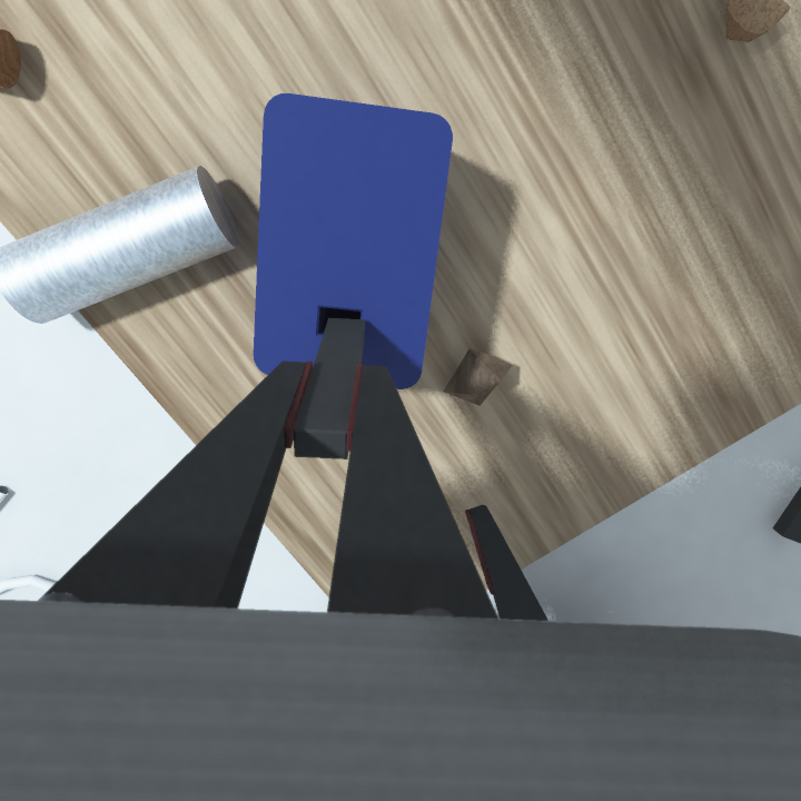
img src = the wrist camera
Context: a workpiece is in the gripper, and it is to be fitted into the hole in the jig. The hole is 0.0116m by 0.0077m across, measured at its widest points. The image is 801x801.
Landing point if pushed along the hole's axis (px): [346, 328]
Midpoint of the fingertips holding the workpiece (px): [335, 370]
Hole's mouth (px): [339, 323]
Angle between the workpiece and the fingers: 0°
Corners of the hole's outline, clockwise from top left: [320, 307], [361, 311], [358, 338], [317, 334]

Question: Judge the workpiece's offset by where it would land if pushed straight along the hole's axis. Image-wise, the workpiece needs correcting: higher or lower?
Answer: Higher

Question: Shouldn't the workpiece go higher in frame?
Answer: Yes
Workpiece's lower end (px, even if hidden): [346, 328]
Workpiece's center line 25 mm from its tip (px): [338, 364]
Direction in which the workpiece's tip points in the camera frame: [0.00, -0.46, 0.89]

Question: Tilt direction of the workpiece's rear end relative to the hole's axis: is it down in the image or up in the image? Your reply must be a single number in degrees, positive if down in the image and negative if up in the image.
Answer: 9

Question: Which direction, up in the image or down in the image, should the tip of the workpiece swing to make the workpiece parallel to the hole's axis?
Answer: Down

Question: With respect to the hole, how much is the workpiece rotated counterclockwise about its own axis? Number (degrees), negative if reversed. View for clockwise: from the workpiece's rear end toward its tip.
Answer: 4

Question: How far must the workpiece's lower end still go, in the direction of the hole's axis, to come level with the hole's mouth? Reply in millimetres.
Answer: Hard to tell from nearly end-on: about 0 to 7 mm. A look from the side would settle it.
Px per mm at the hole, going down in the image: 3.5
